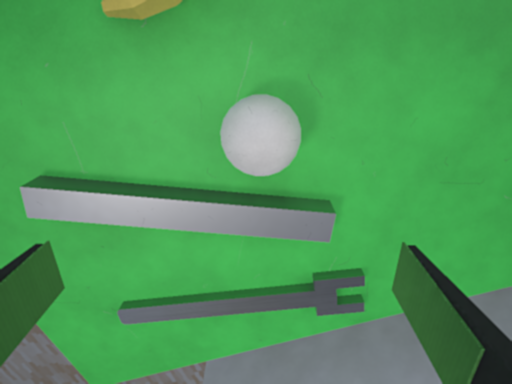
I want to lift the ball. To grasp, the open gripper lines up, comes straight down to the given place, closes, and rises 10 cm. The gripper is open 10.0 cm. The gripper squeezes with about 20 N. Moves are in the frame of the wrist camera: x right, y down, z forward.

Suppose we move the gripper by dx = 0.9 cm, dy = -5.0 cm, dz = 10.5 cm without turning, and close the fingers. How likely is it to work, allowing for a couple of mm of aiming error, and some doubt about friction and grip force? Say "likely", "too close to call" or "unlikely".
unlikely

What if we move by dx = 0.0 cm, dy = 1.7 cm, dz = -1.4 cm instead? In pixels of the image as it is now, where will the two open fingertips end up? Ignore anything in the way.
[22, 346] and [421, 349]

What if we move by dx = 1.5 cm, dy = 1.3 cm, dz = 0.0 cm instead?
[107, 309] and [447, 311]

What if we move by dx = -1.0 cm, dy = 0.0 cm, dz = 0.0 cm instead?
[24, 266] and [362, 268]
